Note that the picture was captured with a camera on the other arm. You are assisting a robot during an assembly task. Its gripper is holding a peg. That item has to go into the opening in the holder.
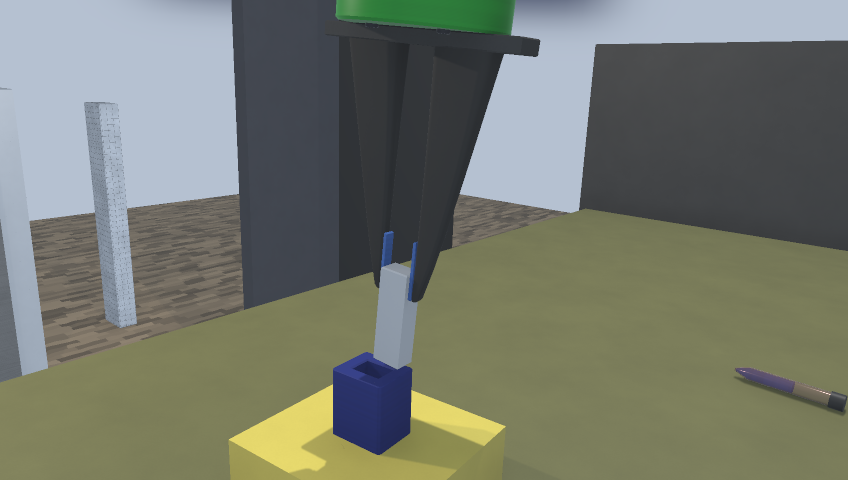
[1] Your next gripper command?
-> Tilt the peg's upper end 4° to the left and 3° away from the viewer, pivoting on its leading end. Shift the peg 8.9 mm to the left and 6.8 mm away from the viewer. Then guide it straight in.
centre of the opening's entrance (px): (372, 368)
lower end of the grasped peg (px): (392, 360)
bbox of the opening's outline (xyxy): [351, 359, 393, 377]
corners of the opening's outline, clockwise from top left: (351, 367), (367, 359), (393, 369), (378, 377)
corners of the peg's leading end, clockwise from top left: (375, 358), (387, 352), (409, 363), (397, 369)
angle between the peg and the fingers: 0°
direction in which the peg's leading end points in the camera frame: [-0.10, 0.95, 0.30]
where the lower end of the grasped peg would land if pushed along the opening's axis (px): (391, 375)
